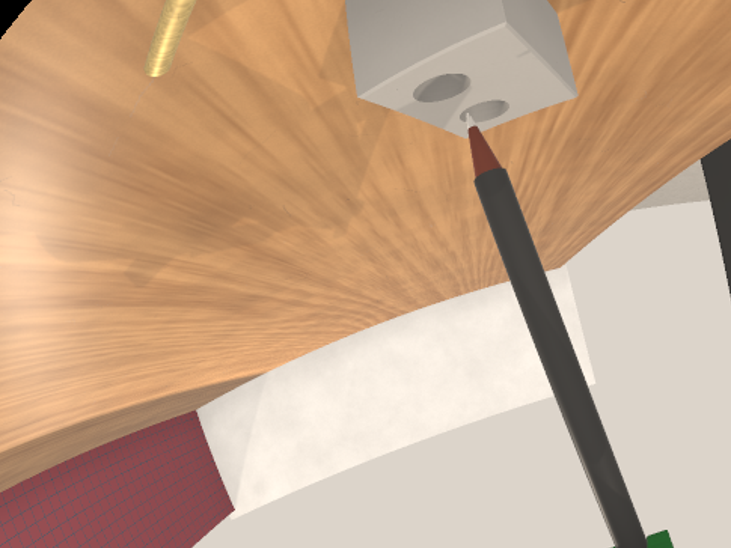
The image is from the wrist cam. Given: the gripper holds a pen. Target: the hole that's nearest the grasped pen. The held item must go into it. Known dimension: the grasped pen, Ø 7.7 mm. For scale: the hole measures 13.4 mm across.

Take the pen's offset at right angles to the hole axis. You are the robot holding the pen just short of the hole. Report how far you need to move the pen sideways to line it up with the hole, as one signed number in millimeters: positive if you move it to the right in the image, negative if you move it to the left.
-4.4 mm

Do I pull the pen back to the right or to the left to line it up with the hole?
left

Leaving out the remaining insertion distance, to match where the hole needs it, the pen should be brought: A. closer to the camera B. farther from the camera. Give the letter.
A

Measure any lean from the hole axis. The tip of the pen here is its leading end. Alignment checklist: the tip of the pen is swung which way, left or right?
left

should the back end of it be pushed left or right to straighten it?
left

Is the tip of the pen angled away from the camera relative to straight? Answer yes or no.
yes
